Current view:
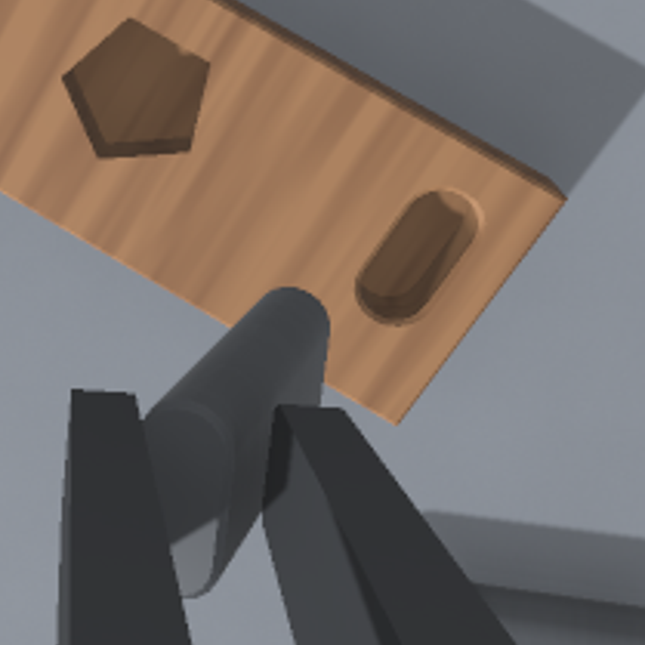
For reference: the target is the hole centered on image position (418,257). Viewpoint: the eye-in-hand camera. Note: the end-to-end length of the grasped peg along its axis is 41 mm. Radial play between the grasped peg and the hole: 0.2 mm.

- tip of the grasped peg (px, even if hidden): [287, 364]
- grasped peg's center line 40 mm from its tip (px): [181, 498]
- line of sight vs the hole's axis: 19°
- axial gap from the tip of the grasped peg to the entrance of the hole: 0.0269 m
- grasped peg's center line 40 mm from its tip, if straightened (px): [299, 539]
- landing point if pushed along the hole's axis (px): [282, 288]

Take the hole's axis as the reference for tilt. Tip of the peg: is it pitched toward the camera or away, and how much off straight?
Away, 7°

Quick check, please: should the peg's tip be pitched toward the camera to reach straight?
Yes

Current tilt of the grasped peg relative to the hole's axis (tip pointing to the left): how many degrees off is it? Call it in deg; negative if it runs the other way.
-14

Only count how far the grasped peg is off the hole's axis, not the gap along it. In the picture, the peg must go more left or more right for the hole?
More right

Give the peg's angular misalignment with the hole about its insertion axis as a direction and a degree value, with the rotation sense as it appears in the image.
anticlockwise 25 deg
